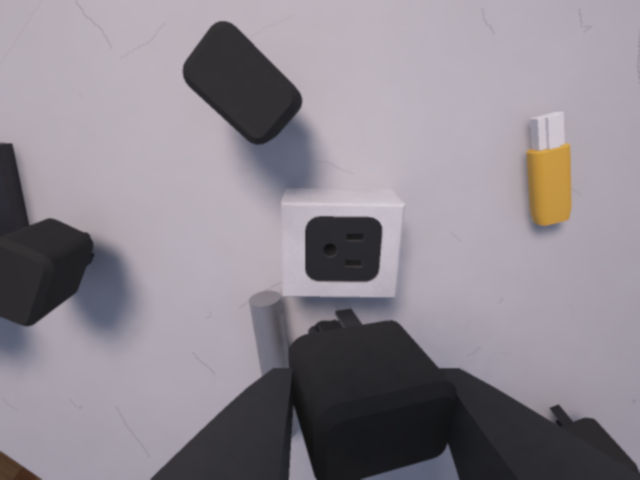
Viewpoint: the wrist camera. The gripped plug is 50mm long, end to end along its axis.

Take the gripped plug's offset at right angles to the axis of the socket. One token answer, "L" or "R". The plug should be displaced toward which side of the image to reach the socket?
R
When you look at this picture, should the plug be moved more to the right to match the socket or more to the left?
right
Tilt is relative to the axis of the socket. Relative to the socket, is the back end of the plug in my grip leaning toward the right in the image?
Yes
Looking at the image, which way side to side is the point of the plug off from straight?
Left
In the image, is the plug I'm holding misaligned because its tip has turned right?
No
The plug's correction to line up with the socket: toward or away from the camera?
Toward
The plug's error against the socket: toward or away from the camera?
Away
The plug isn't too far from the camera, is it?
Yes, it is.
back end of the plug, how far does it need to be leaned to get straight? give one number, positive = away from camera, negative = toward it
-2.7°
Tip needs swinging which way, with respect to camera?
Away from the camera.
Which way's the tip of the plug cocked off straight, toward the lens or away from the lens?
Toward
